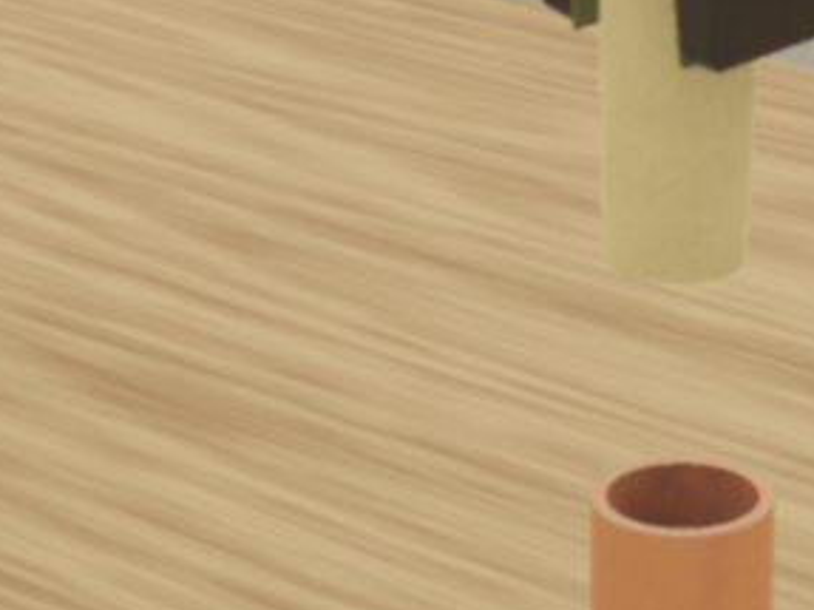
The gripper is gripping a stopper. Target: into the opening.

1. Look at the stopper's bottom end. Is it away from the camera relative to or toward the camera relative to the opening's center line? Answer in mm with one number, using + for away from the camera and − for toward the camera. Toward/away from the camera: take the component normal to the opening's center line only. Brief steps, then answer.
Tip at (674, 254), opening at (682, 495)
Gap along the axis ≈ 27.6 mm
Pushed straight in, it lands at (672, 503)
Its miss has a component of 8.0 px toward the camera
Scale that way ≈ 4.13 px/mm
Offset = 8.0 / 4.13 = 1.9 mm
So: -1.9
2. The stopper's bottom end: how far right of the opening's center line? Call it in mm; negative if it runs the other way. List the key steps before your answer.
Tip at (674, 254), opening at (682, 495)
Gap along the axis ≈ 27.6 mm
Pushed straight in, it lands at (672, 503)
Its miss has a component of 10.6 px left
Scale that way ≈ 9.62 px/mm
Offset = 10.6 / 9.62 = 1.1 mm
So: -1.1
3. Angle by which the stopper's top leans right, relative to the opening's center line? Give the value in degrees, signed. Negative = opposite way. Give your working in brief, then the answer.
Tip at (674, 254)
10 mm back along its center line: (676, 162)
If it were straight, that would be at (675, 160)
The difference has a component of 1.0 px right
At about 10.01 px/mm, that's 1.0 / 10.01 = 0.1 mm
Its top leans asin(0.1 / 10) = 1° that way, so its tip points left
So: +1
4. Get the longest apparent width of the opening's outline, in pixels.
154 px
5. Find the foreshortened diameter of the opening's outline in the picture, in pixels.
66 px
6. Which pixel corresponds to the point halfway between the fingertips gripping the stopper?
(692, 26)
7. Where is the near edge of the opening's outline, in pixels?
(682, 529)
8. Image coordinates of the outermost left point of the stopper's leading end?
(602, 253)
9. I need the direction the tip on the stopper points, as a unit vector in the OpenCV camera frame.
[-0.02, 0.93, 0.36]
